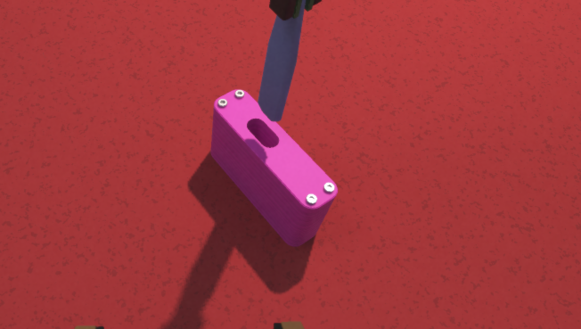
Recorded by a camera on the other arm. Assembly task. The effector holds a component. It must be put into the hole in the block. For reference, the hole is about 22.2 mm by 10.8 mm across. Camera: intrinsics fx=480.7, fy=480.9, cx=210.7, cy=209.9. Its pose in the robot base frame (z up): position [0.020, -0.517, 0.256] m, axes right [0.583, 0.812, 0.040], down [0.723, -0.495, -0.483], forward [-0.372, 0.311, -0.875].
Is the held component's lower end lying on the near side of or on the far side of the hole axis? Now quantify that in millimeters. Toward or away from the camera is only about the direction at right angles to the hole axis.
0 mm
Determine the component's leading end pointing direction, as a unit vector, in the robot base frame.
[-0.05, 0.05, -1.00]
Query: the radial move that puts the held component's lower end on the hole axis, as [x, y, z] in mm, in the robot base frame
[-0.4, -0.9, 0.0]
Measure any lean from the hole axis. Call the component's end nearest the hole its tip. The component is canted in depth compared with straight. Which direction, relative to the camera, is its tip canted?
Away from the camera
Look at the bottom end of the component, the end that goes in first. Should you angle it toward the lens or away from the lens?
toward
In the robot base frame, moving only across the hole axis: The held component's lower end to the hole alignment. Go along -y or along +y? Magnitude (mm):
-y, 1 mm
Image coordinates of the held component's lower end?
(268, 114)
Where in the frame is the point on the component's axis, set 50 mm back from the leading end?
(284, 44)
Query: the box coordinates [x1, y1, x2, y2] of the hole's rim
[246, 118, 279, 147]
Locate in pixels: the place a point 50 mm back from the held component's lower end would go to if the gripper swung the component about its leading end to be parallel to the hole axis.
(285, 38)
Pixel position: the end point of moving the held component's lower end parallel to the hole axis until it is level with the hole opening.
(264, 132)
